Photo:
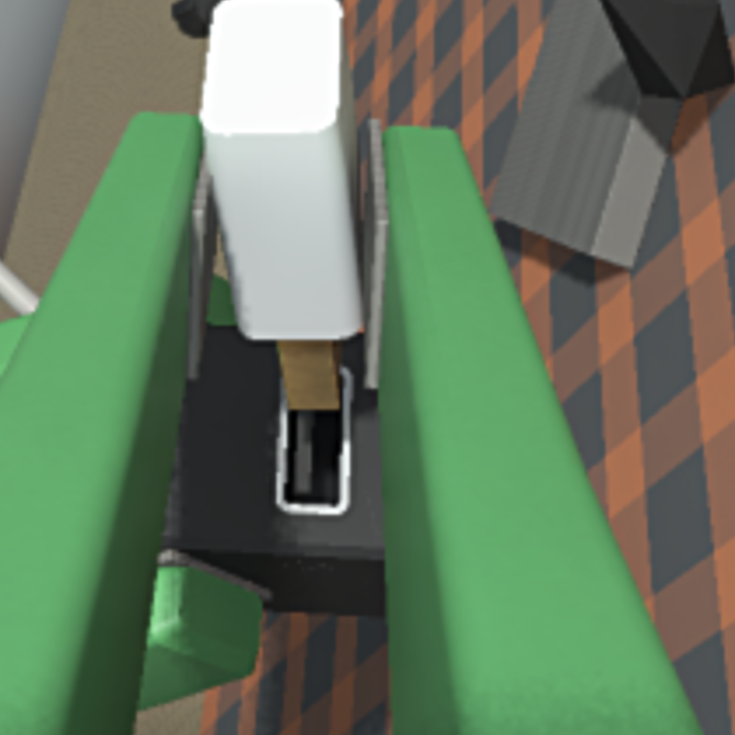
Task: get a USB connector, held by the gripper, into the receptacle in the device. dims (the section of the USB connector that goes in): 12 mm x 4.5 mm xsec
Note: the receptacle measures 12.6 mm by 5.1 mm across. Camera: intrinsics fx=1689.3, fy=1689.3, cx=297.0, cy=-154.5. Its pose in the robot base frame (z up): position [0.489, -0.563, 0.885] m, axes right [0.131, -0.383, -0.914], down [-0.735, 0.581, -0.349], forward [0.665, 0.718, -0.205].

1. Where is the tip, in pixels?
x=316, y=350

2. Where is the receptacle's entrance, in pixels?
x=314, y=436

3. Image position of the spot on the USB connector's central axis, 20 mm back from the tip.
x=295, y=207

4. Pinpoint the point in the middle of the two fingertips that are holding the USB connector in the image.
x=292, y=187

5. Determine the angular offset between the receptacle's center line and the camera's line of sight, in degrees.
23

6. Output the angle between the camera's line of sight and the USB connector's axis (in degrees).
34

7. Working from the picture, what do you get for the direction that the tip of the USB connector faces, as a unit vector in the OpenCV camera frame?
[0.09, 0.77, 0.63]

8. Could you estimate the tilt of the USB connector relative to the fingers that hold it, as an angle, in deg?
62

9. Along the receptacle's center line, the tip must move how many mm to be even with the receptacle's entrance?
9.7 mm

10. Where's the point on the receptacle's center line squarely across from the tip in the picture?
x=318, y=391

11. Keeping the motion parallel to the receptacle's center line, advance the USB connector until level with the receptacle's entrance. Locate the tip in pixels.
x=312, y=396

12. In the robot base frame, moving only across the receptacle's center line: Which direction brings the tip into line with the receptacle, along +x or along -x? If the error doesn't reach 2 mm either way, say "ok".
-x

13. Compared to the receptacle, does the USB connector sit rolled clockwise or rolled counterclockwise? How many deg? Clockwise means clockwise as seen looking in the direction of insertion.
0°

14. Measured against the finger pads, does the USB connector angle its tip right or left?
Right

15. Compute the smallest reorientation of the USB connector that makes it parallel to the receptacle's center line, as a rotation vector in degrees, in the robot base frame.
[8, -3, -7]

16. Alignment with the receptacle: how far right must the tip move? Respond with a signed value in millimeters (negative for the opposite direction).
0.5

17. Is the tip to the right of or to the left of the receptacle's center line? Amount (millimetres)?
0.5 mm left

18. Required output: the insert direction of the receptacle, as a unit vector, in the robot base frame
[0.00, 0.93, -0.36]

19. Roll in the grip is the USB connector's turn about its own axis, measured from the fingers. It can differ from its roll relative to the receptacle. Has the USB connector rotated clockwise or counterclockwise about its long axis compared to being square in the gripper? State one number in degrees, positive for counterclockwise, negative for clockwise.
-1

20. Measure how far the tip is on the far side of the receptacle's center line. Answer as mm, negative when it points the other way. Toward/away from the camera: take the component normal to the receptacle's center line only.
3.7

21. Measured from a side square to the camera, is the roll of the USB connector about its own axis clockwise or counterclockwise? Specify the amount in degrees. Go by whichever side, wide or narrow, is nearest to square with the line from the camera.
10° clockwise

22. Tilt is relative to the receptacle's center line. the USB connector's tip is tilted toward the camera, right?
yes

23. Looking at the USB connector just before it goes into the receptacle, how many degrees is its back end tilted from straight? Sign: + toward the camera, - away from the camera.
-8°

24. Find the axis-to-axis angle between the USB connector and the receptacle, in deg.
11
